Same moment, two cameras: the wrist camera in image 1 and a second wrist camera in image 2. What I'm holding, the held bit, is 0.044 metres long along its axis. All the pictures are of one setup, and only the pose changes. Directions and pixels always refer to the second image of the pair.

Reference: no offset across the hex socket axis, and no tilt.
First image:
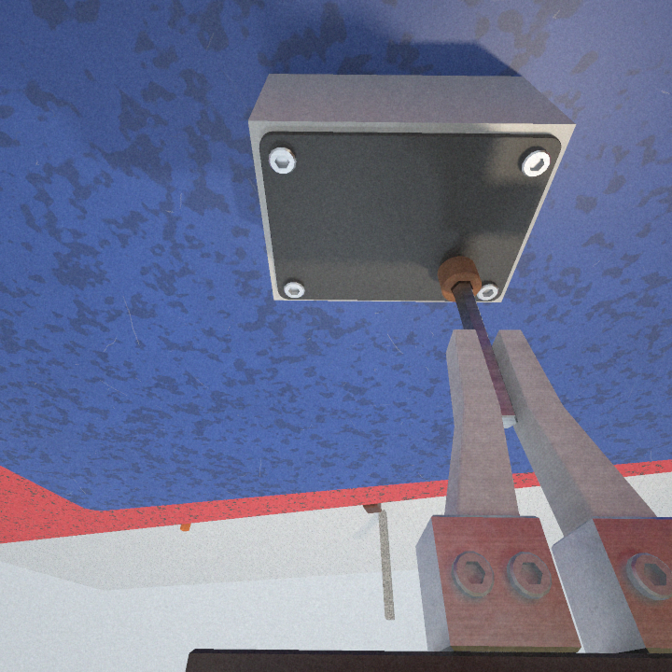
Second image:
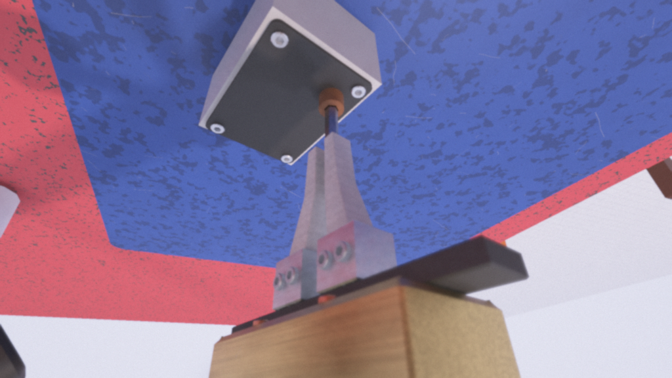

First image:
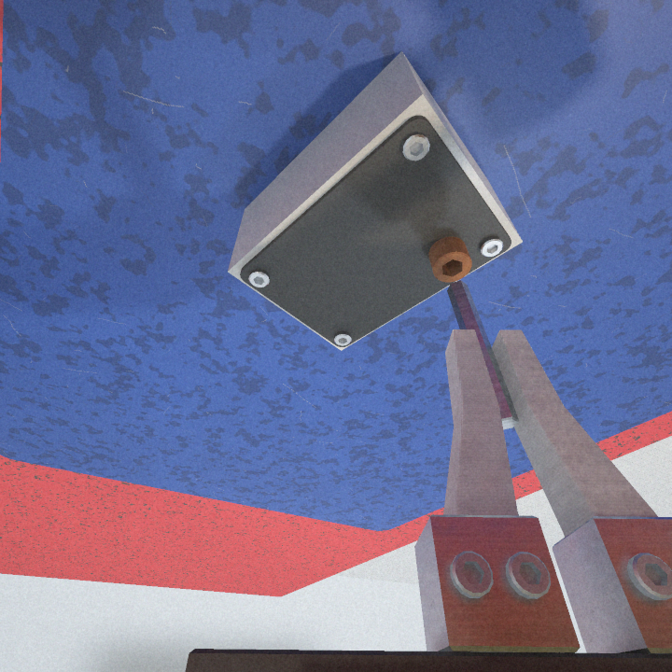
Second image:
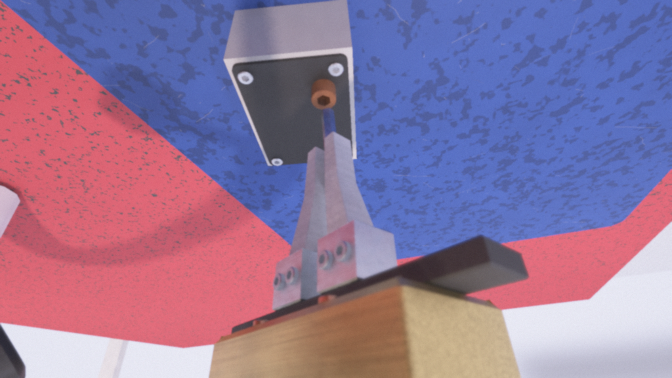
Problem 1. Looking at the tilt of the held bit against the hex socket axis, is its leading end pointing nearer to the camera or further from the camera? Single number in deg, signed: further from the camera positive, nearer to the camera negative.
1
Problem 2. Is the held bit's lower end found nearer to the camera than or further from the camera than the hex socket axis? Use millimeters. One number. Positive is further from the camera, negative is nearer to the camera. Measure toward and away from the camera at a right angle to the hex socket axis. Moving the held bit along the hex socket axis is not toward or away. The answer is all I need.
0.9
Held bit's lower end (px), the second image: (327, 111)
